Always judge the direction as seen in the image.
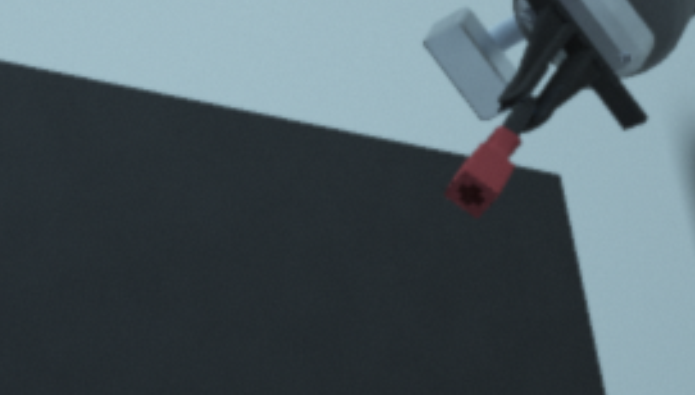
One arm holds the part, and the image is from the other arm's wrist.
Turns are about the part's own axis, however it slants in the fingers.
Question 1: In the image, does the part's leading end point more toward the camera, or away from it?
Toward
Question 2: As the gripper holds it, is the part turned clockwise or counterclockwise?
Counterclockwise
